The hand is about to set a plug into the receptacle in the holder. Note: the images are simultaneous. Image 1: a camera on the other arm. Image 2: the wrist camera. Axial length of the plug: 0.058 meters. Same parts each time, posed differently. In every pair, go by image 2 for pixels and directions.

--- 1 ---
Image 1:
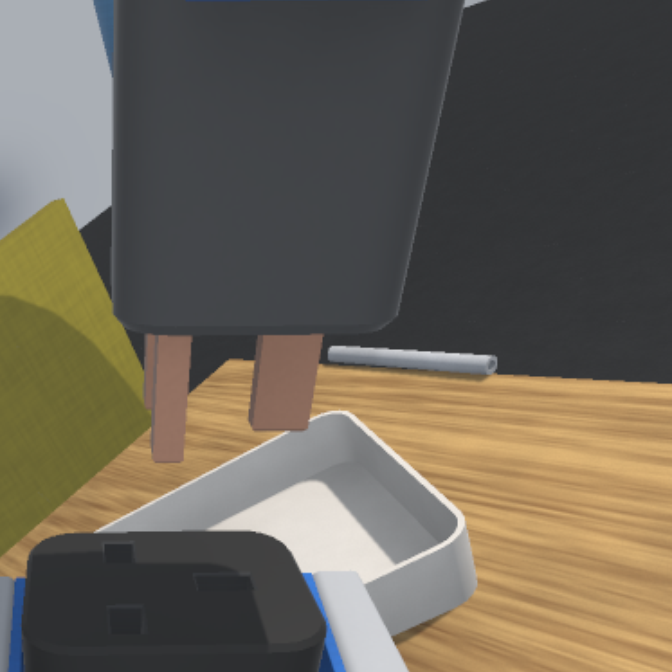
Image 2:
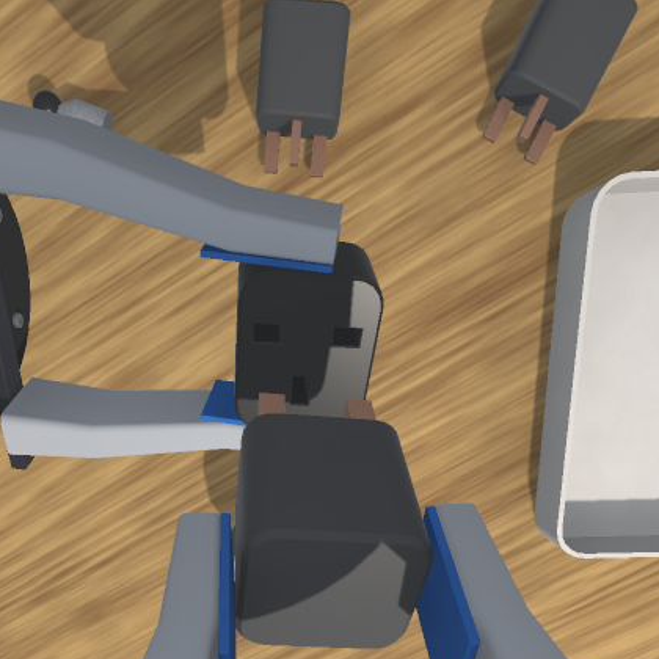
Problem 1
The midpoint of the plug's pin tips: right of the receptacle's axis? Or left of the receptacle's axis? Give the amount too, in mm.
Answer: 1 mm left

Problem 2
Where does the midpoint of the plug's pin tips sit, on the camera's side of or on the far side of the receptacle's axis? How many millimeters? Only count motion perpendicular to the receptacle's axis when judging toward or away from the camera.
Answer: 5 mm to the far side

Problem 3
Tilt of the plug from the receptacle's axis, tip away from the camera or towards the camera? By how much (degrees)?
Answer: 0°

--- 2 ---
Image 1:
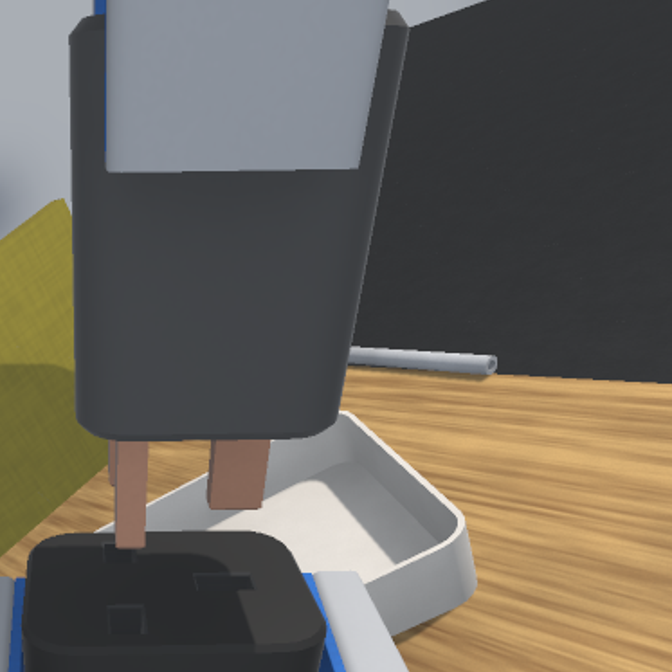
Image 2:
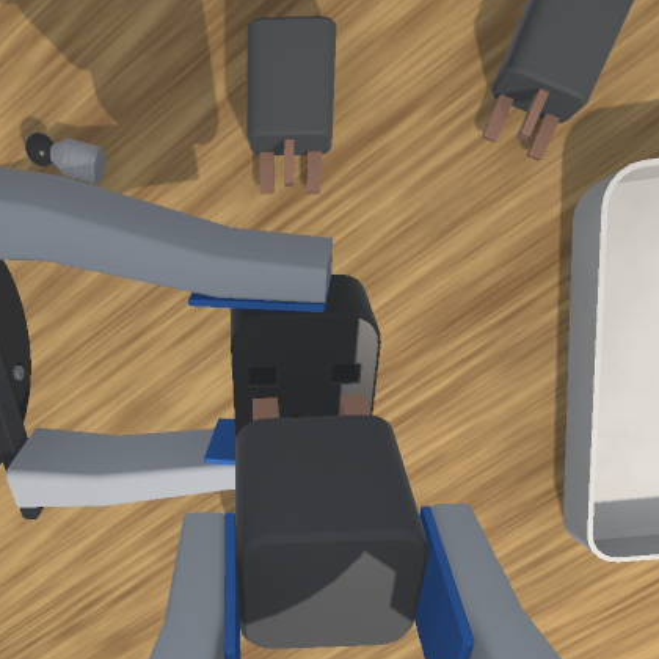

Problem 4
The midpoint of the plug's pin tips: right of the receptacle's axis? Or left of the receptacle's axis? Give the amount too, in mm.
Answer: 0 mm

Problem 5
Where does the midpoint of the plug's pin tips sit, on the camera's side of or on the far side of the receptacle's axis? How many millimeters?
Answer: 0 mm

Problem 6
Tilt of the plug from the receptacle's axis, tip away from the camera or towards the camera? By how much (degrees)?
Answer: 0°

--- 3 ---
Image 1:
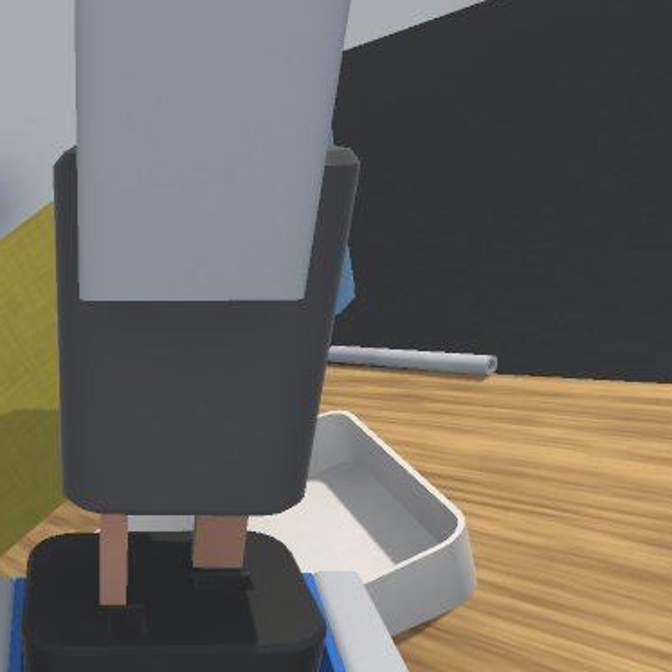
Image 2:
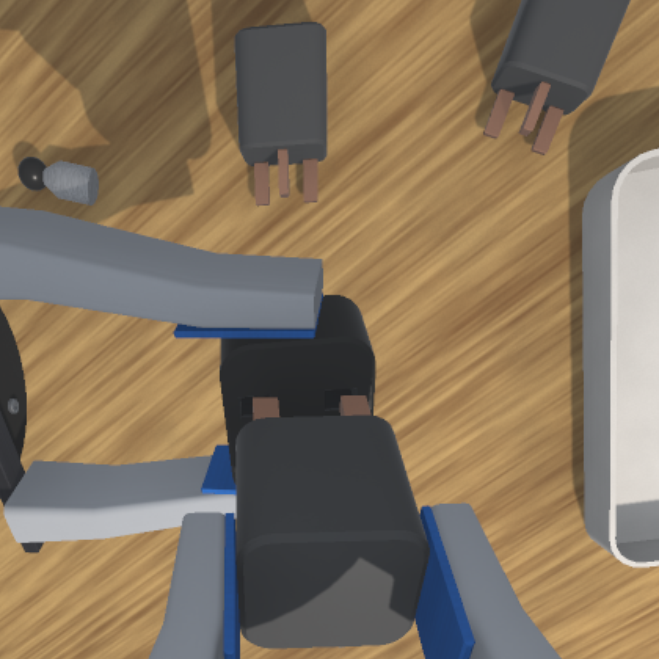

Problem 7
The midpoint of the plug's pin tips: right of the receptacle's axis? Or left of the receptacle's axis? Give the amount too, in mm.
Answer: 2 mm right

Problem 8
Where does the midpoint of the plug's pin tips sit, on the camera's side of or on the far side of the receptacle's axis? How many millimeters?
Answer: 1 mm to the camera's side

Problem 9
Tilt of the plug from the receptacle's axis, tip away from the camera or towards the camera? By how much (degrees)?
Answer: 0°

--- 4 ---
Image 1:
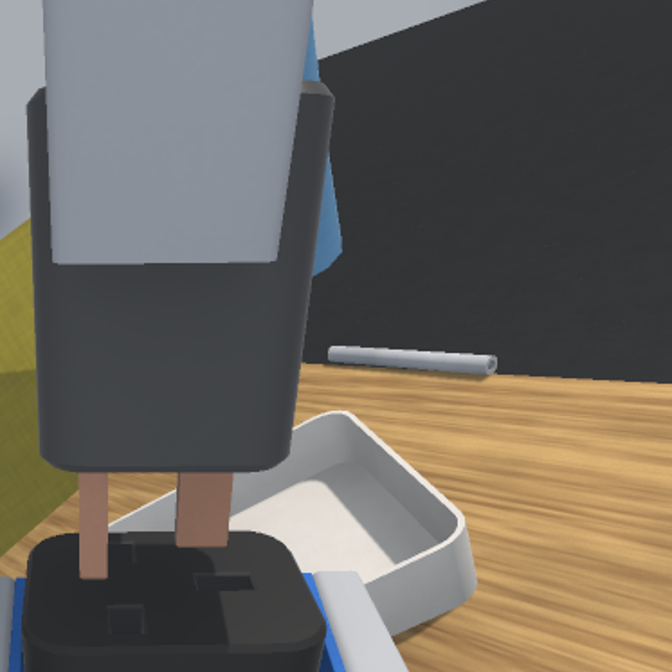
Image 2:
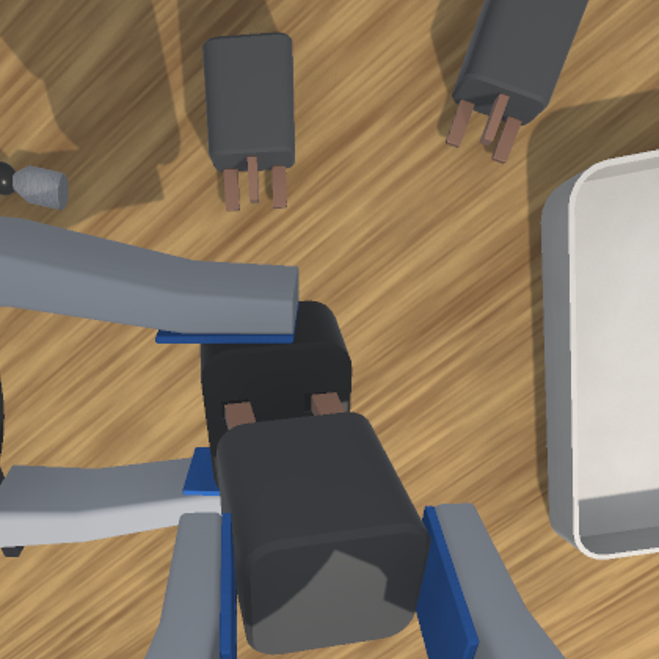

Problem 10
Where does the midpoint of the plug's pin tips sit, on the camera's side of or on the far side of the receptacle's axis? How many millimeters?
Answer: 5 mm to the camera's side

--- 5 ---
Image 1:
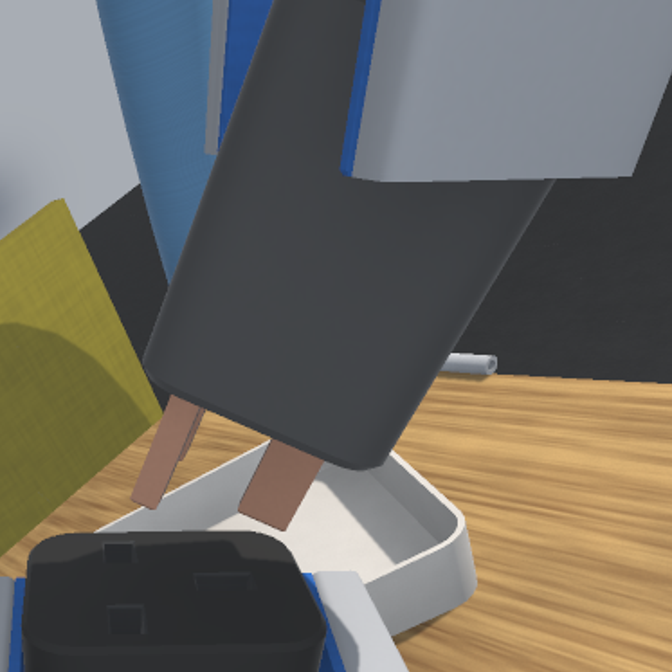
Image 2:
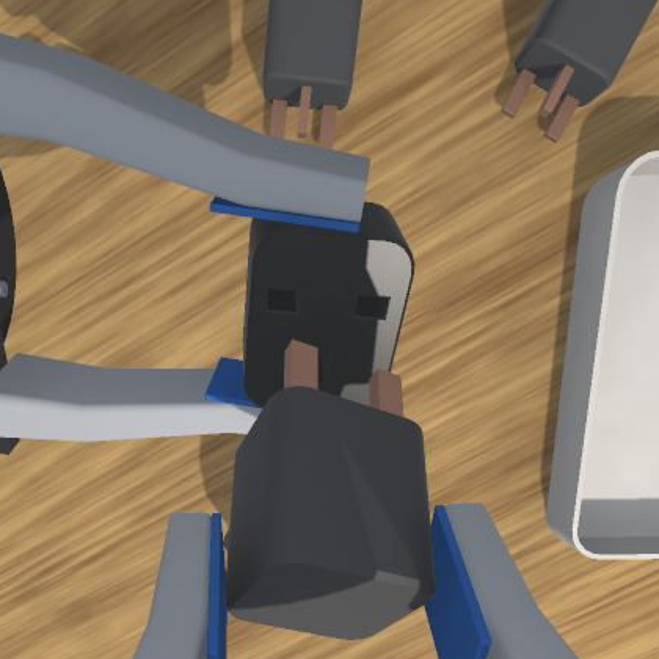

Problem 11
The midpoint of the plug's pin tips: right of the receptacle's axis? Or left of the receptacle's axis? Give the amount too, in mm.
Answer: 1 mm left

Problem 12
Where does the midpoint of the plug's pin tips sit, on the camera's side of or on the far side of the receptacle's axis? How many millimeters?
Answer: 5 mm to the far side

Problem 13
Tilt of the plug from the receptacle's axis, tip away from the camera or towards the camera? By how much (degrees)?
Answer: 17° towards

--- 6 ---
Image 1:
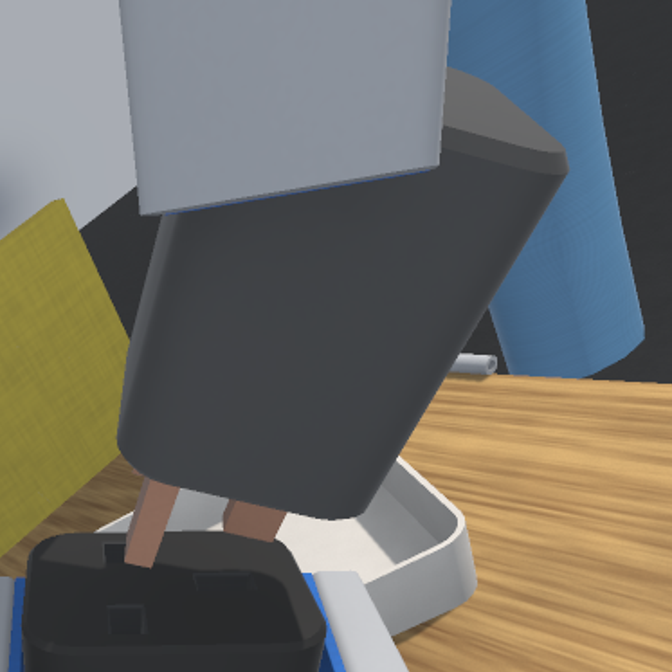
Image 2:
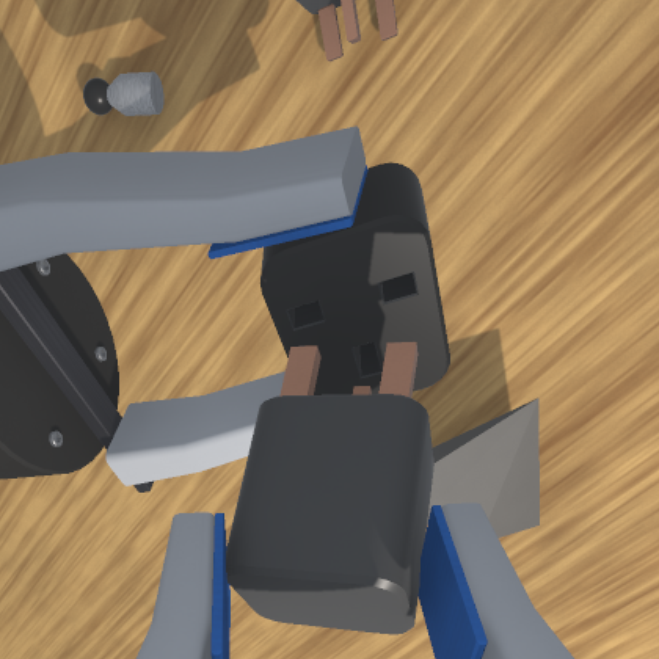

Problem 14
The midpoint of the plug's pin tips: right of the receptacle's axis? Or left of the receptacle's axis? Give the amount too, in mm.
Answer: 1 mm left

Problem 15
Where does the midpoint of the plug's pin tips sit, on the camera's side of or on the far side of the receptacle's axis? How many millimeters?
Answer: 3 mm to the far side

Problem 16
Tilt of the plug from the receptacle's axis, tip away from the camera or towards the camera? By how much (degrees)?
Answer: 14° towards
